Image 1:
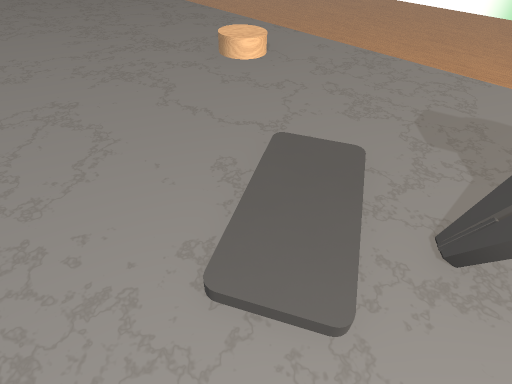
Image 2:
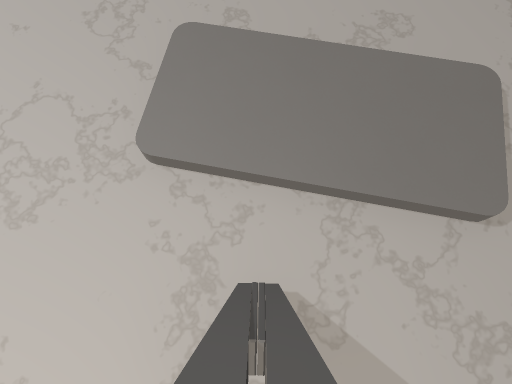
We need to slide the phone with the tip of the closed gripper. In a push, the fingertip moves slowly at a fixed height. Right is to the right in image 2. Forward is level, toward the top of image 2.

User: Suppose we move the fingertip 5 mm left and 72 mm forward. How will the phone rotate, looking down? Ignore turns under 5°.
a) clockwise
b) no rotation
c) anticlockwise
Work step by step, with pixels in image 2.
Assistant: The push goes from [258, 296] to [246, 116].
In image 2, it goes mostly up.
The center of mass is at [321, 113].
The push's line passes left of the center of mass.
Pushing up, left of the center of mass, turns it clockwise.
Answer: a
